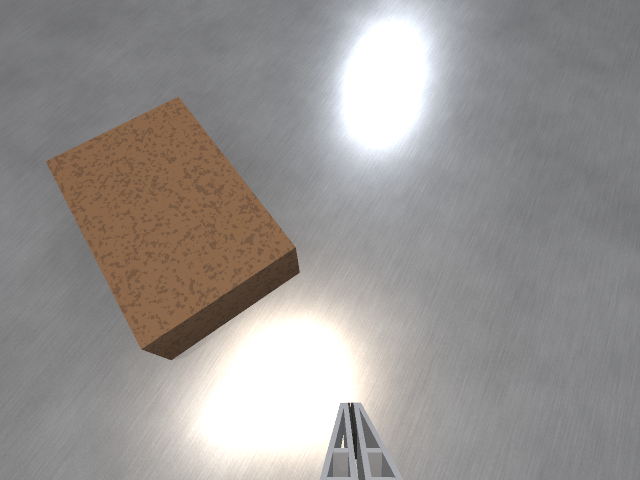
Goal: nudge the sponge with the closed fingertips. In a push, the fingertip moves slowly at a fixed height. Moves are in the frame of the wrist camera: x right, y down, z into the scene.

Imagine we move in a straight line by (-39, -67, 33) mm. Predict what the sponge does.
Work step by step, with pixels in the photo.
The push goes from (350, 414) to (260, 234).
In the photo, it goes mostly up.
The center of mass is at (175, 218). Projected to the push's height, it's at (170, 211).
The push's line passes right of the center of mass.
Pushing up, right of the center of mass, turns it counterclockwise.
Answer: It slides, and turns counterclockwise by about 10° (seen from above).

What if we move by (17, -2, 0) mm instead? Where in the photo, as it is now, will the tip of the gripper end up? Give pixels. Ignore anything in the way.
(396, 409)
